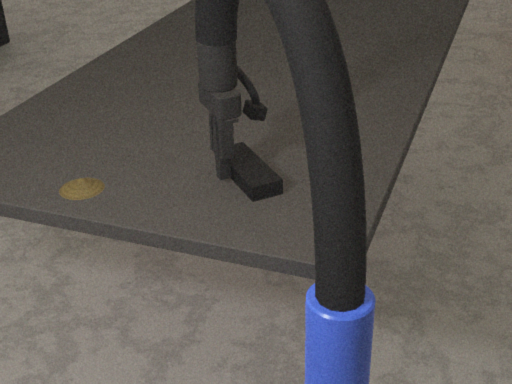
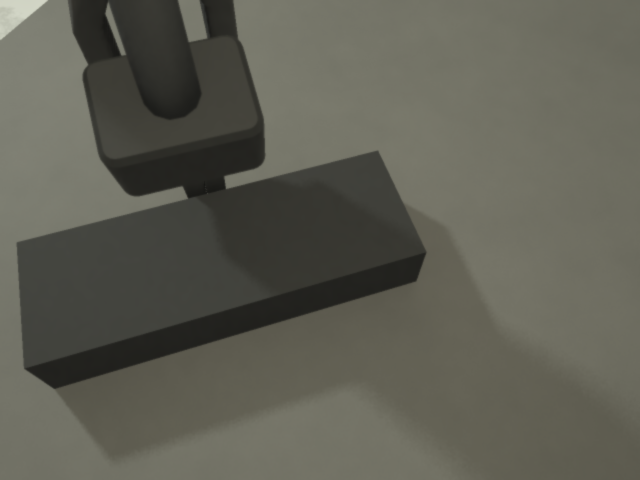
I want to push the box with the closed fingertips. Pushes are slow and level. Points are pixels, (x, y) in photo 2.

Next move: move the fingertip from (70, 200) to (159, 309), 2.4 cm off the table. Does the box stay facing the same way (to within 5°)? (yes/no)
no
